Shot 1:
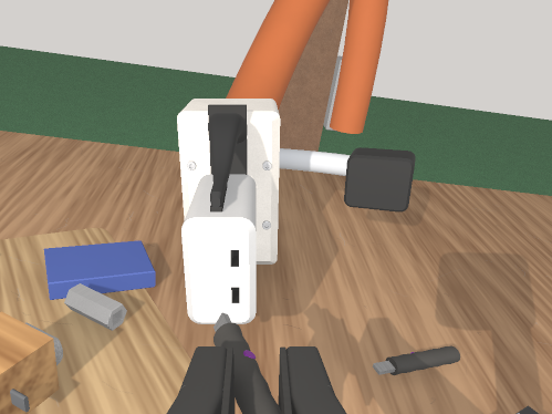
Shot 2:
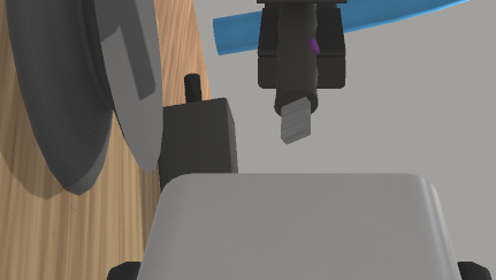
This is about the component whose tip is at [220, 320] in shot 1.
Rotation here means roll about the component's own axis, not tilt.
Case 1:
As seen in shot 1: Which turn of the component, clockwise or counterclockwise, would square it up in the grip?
counterclockwise

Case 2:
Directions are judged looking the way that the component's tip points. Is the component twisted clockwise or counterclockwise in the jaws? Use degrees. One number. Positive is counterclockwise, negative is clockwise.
-31.2

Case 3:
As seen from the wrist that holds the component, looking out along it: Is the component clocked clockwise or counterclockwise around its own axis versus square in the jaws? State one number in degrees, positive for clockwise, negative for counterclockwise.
+31.2

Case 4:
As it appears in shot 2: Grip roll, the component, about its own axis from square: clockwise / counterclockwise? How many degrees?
counterclockwise, 31.2°
